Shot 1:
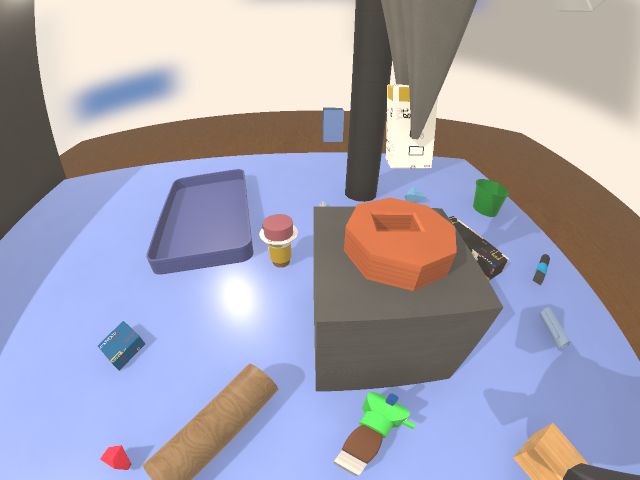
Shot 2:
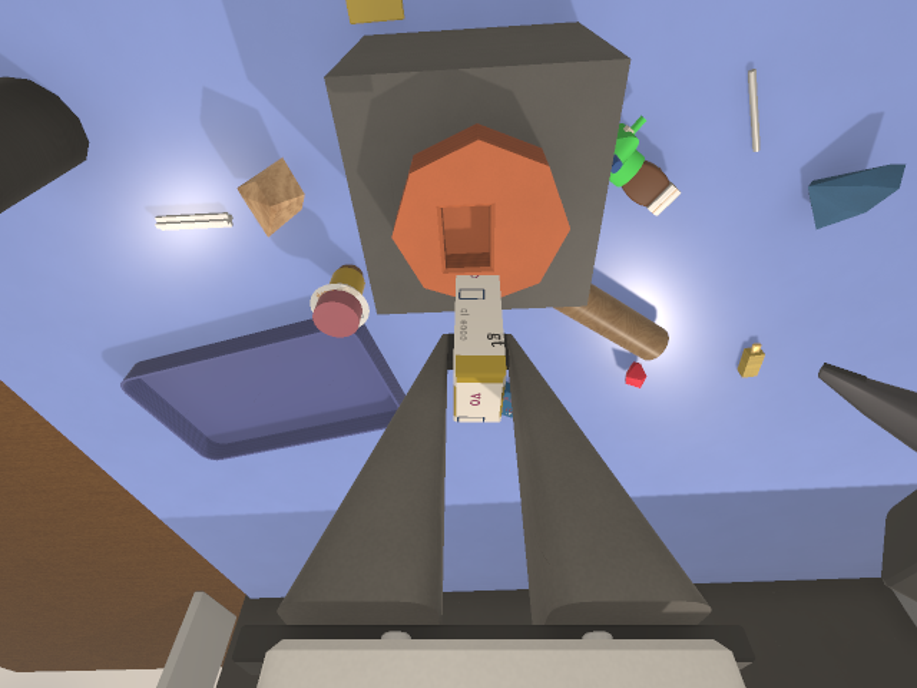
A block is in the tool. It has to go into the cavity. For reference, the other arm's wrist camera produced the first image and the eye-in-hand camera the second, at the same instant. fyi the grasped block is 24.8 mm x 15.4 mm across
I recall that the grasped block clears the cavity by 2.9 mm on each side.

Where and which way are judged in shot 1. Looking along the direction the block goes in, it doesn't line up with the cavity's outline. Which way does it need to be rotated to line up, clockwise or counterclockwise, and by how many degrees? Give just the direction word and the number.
counterclockwise 3

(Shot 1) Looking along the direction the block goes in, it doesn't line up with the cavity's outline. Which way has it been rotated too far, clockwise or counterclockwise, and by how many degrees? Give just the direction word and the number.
clockwise 3

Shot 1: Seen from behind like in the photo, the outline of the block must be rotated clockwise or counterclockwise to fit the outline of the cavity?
counterclockwise

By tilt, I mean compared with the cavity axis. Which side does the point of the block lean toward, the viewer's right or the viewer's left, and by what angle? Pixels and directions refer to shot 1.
The viewer's right, 5°

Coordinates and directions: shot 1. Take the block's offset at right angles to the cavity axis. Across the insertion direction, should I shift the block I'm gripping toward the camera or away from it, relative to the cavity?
I should shift it away from the camera.

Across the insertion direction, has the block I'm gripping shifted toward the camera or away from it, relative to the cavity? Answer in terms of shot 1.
It has shifted toward the camera.

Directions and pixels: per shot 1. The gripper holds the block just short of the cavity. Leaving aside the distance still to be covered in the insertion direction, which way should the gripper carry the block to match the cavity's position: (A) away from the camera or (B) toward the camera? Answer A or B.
A
